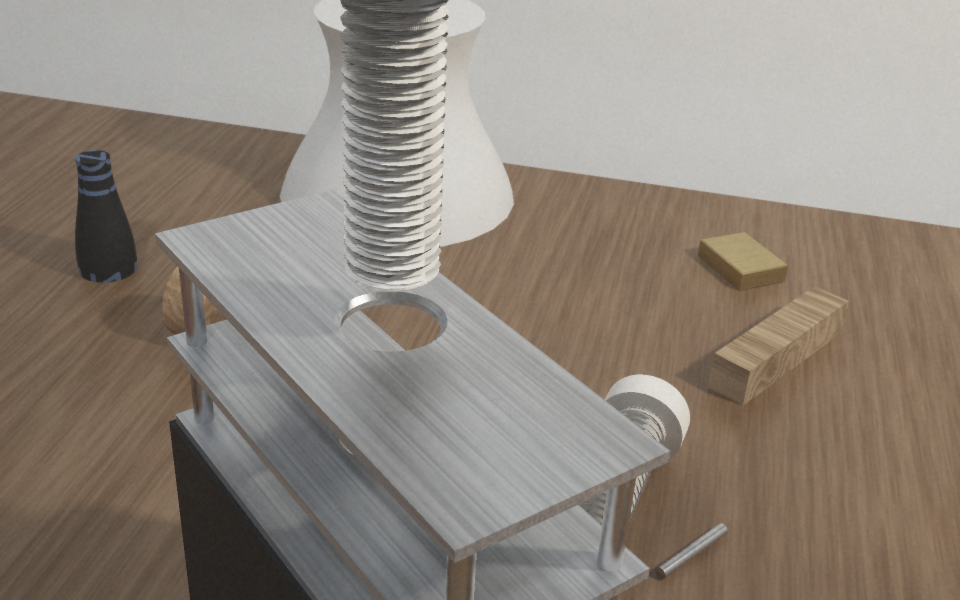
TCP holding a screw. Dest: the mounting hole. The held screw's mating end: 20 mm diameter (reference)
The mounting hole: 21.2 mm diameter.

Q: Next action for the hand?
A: It's lined up and straight, so push it straight in.
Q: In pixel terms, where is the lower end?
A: [392, 268]
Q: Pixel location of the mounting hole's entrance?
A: [391, 320]
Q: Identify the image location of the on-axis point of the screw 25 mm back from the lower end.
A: [393, 156]
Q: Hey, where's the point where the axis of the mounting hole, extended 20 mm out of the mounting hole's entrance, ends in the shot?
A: [392, 235]
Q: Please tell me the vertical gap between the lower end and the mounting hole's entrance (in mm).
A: 12.3
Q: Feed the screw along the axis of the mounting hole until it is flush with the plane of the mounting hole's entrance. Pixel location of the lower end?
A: [391, 319]
